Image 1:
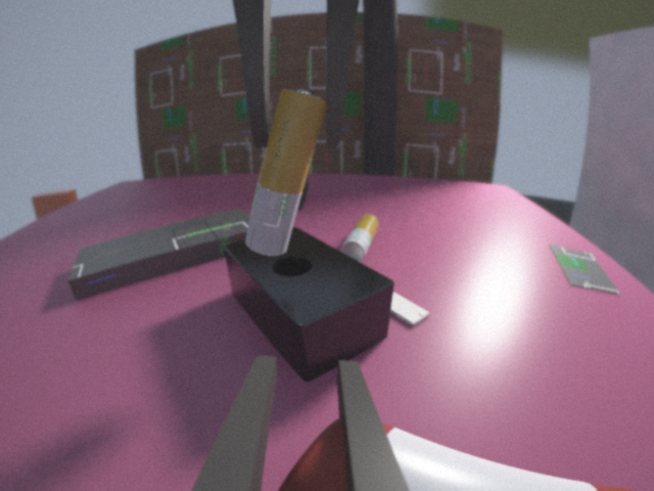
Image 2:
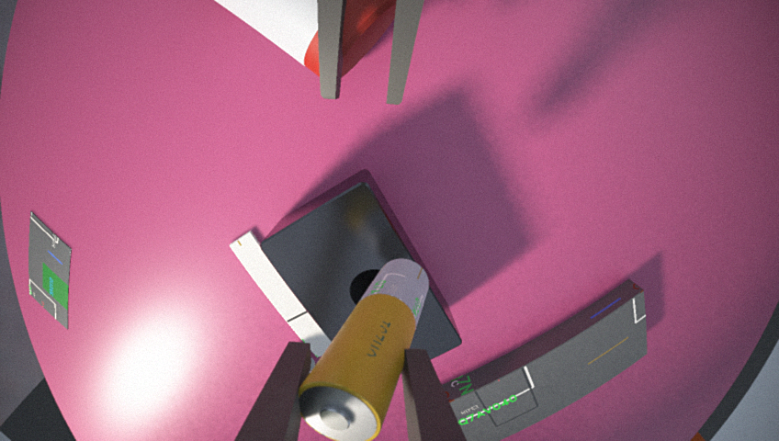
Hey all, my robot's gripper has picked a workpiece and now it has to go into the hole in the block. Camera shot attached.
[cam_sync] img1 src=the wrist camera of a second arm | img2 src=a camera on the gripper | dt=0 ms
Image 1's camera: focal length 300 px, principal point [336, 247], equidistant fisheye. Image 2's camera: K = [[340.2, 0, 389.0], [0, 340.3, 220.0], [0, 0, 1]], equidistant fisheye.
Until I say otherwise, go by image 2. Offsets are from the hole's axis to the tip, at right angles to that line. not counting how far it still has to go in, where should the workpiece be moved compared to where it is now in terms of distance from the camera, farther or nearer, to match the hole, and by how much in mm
farther, 13 mm

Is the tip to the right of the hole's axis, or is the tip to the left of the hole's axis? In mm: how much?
12 mm right

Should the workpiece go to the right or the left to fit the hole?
It should go to the left.

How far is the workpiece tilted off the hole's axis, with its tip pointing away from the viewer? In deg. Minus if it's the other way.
+3

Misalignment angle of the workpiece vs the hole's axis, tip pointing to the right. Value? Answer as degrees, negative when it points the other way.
+16

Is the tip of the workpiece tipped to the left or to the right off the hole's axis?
right

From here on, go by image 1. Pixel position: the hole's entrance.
[292, 266]

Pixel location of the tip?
[265, 245]

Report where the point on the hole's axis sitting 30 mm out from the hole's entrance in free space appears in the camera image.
[288, 208]

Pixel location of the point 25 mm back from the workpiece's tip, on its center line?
[278, 191]

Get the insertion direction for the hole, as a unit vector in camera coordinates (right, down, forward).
[-0.01, 0.91, 0.42]

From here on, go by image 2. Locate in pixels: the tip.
[403, 282]

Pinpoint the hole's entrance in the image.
[374, 291]

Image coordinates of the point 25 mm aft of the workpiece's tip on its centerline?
[386, 317]

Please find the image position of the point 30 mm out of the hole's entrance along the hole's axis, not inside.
[374, 333]

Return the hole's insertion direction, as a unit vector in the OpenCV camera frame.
[-0.05, -0.29, 0.95]

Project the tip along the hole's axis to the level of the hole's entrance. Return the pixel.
[399, 261]

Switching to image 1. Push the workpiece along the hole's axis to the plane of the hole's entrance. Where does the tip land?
[269, 281]
